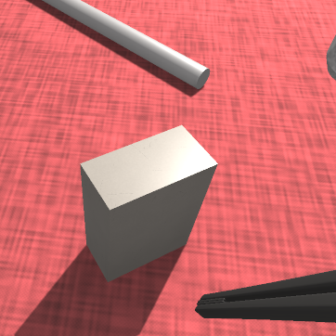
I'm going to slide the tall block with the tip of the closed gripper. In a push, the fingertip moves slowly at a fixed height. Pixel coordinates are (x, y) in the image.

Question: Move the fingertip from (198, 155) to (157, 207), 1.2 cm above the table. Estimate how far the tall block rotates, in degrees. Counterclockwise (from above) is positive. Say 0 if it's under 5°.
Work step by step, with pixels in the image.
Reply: In the image, it goes mostly down.
The center of mass is at (141, 210). Projected to the push's height, it's at (138, 233).
The push's line passes through the center of mass.
Pushing down, through the center of mass, slides it with almost no turn.
Answer: 0
